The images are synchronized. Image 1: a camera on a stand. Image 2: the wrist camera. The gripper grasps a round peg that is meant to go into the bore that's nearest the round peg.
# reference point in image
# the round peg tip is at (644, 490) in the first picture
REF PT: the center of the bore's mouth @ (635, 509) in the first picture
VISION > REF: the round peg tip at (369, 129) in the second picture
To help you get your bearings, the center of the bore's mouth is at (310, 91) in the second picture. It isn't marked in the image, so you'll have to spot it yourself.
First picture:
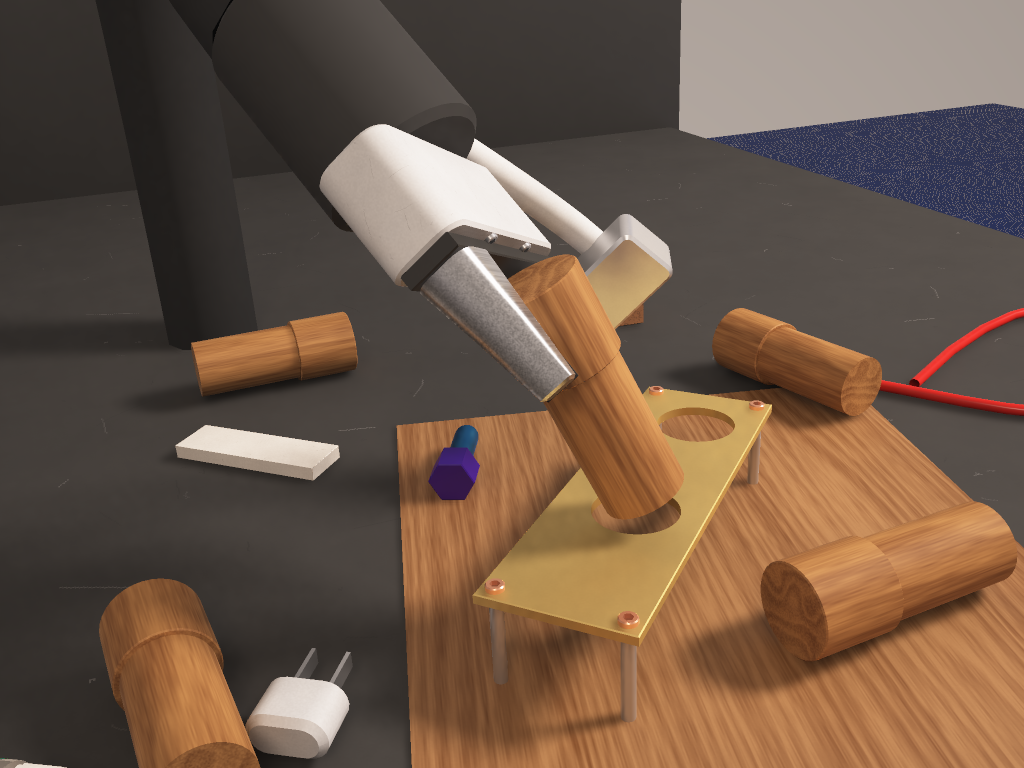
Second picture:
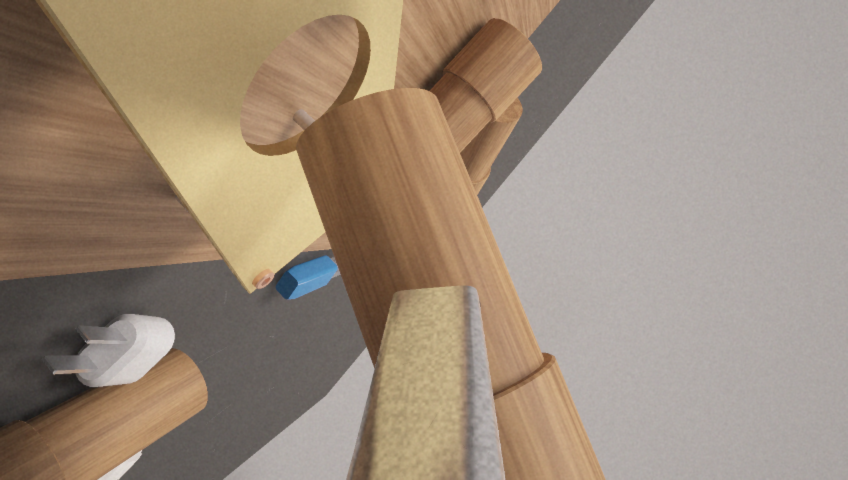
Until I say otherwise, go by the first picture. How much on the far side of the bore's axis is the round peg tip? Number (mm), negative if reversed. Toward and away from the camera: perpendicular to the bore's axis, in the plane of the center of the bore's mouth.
-6.1

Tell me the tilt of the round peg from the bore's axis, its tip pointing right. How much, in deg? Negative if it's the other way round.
+25.3

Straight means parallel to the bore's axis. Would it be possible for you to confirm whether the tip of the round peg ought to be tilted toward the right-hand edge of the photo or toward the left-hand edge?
It ought to be tilted toward the left-hand edge.

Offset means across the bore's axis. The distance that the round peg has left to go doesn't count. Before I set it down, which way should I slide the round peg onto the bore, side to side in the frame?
Left

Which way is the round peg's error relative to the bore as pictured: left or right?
Right
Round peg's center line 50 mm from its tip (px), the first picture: (581, 377)
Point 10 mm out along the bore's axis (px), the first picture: (635, 486)
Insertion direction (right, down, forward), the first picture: [0.05, 0.91, 0.41]
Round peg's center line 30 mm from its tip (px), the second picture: (420, 264)
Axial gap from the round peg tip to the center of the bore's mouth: 11.9 mm
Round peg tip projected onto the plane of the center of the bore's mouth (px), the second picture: (330, 94)
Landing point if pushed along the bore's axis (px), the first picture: (643, 519)
